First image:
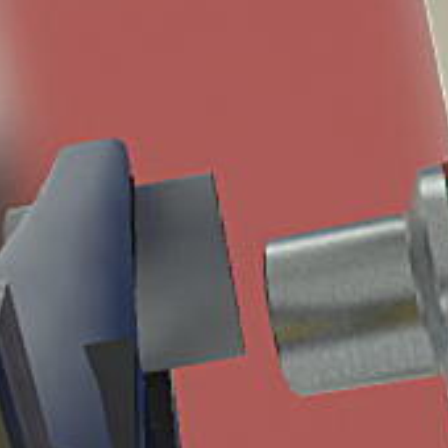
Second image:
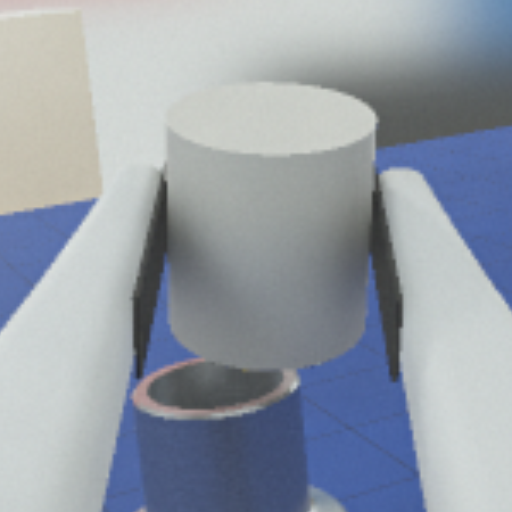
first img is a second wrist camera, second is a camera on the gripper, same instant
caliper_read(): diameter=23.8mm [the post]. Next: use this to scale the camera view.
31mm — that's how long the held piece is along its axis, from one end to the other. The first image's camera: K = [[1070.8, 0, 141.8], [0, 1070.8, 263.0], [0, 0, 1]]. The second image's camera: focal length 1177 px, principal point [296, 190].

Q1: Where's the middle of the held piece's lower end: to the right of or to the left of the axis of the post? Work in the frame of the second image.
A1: right
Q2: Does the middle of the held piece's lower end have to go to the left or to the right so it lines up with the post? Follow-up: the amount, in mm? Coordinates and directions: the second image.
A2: 8.3 mm left
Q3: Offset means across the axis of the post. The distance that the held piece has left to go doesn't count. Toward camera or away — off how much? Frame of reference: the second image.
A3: 4.6 mm away from the camera.
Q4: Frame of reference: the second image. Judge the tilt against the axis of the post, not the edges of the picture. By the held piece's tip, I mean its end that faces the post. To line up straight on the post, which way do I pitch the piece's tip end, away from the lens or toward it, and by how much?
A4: Toward the lens, 12°
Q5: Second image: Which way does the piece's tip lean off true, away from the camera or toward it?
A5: Away
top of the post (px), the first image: [283, 317]
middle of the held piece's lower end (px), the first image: [228, 263]
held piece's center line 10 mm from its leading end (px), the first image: [163, 275]
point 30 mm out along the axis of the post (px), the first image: [96, 350]
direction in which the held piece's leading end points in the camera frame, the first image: [0.98, -0.18, -0.06]
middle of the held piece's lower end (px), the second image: [267, 319]
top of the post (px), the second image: [215, 382]
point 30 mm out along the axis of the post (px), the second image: [193, 174]
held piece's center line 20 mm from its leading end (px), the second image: [269, 193]
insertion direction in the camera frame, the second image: [0.09, 0.98, 0.20]
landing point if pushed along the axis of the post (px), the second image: [272, 365]
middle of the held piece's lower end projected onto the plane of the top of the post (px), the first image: [273, 254]
